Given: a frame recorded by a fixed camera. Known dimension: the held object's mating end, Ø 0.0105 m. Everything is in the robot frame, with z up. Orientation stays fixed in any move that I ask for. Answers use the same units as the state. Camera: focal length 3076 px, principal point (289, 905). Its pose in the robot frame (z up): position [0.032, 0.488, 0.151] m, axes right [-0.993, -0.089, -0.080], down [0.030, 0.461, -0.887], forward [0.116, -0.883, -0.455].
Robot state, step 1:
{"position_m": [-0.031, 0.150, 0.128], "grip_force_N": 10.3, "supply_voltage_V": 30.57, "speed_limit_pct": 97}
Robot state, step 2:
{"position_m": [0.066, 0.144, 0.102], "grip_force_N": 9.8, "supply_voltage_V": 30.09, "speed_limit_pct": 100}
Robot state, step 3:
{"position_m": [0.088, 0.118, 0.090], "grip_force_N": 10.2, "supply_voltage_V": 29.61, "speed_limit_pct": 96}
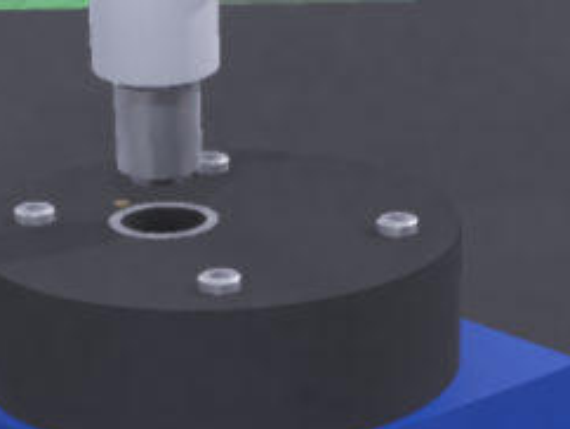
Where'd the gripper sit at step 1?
[-0.031, 0.150, 0.128]
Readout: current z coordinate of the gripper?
0.090 m
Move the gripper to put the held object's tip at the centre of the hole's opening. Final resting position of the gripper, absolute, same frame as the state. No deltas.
[0.088, 0.118, 0.085]
